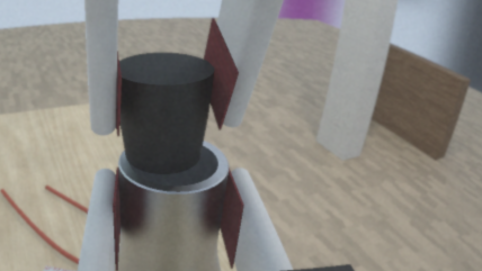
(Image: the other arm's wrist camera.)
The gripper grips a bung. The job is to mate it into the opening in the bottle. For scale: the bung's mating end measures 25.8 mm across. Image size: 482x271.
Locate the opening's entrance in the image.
[173, 160]
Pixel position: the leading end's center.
[162, 153]
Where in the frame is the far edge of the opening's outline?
[174, 138]
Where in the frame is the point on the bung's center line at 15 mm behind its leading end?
[163, 107]
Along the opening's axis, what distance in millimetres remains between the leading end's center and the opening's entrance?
0 mm
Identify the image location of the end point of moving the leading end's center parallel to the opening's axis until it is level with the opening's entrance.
[162, 154]
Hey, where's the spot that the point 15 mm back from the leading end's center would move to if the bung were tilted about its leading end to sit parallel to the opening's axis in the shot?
[164, 107]
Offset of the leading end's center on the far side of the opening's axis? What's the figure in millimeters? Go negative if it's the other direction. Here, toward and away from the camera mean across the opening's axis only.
+3
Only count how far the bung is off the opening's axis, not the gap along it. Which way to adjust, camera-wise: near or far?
Near.
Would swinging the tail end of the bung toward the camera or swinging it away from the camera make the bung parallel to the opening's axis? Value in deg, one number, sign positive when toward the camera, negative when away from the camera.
0
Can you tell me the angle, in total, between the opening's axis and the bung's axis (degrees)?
1
